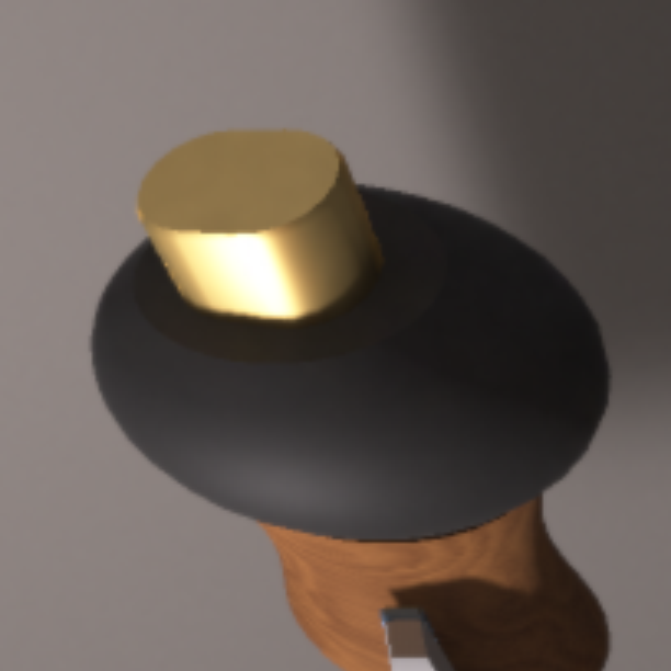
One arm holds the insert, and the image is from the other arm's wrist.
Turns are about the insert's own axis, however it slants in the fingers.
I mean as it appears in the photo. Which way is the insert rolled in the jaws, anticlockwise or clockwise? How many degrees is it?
24.5° clockwise

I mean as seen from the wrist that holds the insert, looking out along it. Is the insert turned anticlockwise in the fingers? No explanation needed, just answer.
Yes
